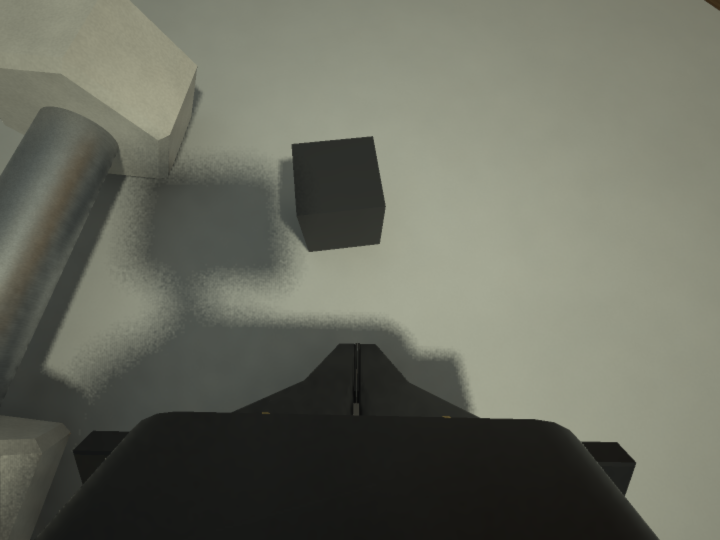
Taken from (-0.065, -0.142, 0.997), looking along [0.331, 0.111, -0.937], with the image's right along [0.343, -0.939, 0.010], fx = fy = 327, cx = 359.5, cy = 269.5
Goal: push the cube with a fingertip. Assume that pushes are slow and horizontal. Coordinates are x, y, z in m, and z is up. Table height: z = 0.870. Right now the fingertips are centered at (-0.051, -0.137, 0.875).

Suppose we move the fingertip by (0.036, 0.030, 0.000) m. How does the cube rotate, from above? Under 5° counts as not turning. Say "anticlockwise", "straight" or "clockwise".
clockwise

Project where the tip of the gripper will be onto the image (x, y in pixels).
(318, 238)

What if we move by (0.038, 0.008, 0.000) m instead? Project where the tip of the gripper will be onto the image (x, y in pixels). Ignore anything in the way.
(372, 250)
